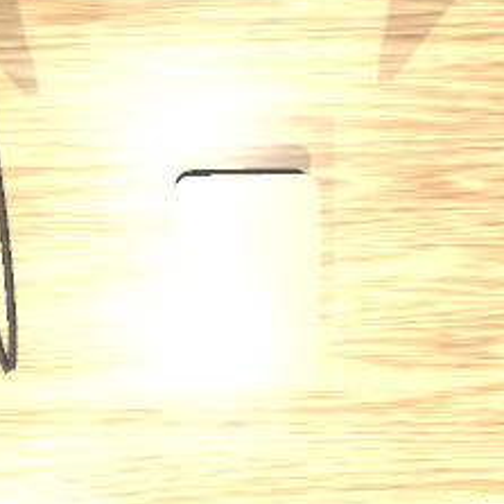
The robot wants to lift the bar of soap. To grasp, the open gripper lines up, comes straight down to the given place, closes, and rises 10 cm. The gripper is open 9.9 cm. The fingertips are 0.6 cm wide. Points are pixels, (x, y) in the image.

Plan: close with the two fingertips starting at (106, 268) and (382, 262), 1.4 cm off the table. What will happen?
It's held firmly, and lifts cleanly.
